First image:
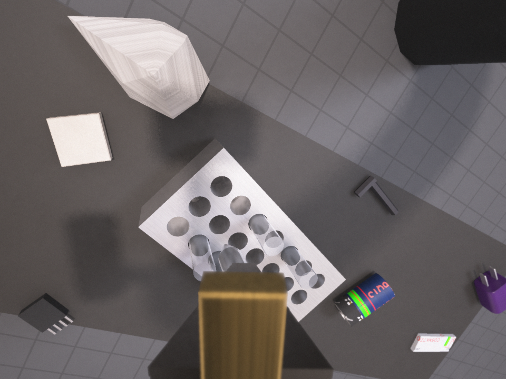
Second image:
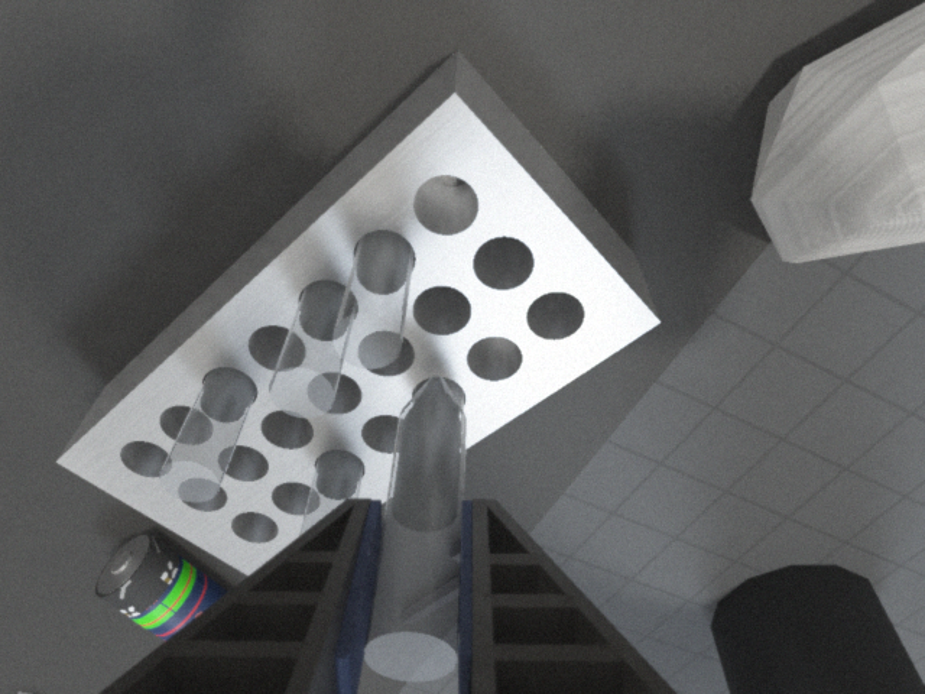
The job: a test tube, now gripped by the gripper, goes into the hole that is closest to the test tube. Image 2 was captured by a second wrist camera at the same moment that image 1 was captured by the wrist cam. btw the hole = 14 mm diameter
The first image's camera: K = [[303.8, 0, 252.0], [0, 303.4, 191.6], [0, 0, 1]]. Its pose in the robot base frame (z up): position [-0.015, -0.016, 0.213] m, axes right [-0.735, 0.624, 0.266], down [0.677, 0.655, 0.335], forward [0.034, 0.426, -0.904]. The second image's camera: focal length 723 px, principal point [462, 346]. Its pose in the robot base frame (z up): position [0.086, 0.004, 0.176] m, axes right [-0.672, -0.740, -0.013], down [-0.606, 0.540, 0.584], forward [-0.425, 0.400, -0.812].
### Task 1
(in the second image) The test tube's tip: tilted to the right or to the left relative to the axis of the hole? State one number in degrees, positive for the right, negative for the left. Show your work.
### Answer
Tip at [436, 381]
50 mm back along its center line: [415, 603]
If it were straight, that would be at [422, 596]
The difference has a component of 6.1 px to the left
At about 6.87 px/mm, that's 6.1 / 6.87 = 0.9 mm
Its back end leans asin(0.9 / 50) = 1° that way, so its tip points to the right
Final answer: 1
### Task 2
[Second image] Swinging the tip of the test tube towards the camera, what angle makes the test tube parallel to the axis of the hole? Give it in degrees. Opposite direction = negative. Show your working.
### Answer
Tip at [436, 381]
50 mm back along its center line: [415, 603]
If it were straight, that would be at [422, 596]
The difference has a component of 7.0 px further from the camera
At about 4.16 px/mm, that's 7.0 / 4.16 = 1.7 mm
Its back end leans asin(1.7 / 50) = 2° that way, so its tip points nearer to the camera
Final answer: -2
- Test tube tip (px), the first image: [225, 246]
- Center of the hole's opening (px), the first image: [219, 224]
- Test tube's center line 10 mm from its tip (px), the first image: [229, 255]
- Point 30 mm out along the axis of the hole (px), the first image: [228, 247]
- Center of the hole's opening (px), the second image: [442, 311]
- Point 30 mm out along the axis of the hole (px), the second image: [436, 392]
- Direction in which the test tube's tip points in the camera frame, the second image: [0.03, -0.61, 0.79]
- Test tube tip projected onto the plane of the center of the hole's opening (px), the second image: [441, 306]
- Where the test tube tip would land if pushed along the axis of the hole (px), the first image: [217, 225]
